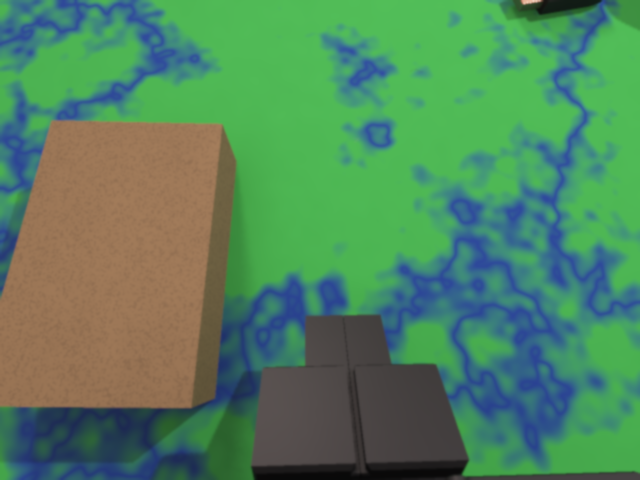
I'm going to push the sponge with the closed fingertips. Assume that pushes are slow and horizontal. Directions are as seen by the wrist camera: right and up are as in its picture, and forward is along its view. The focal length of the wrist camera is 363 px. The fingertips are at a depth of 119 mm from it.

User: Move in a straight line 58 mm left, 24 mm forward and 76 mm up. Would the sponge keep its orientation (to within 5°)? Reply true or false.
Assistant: false

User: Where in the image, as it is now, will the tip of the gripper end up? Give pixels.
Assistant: [189, 121]

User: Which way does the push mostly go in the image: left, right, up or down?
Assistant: up

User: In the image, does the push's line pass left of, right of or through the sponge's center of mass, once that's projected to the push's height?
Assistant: Right of it

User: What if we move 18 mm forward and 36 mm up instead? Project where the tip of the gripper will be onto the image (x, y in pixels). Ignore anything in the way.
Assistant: [339, 223]

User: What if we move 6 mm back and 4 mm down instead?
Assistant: [343, 347]
